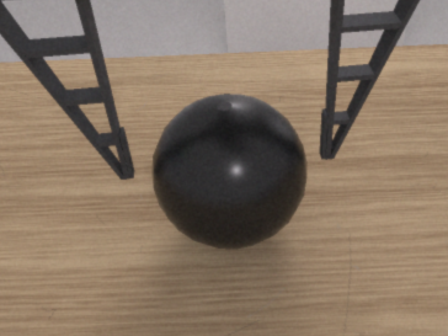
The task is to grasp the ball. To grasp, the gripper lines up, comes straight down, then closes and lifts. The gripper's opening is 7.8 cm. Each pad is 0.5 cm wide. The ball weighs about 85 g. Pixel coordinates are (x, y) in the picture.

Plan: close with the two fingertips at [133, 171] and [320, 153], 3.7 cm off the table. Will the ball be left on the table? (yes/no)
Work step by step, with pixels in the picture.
Way in: clear.
The fingers overlap it by 2.7 cm from their tips.
Width at the pads: 6.3 cm
Once gripped, the pads press on it about 10° from head-on.
Weight: about 85 g
Center of mass: [230, 171], 0.0 cm horizontally from the middle of where it's gripped
The pads can hold that.
Answer: no
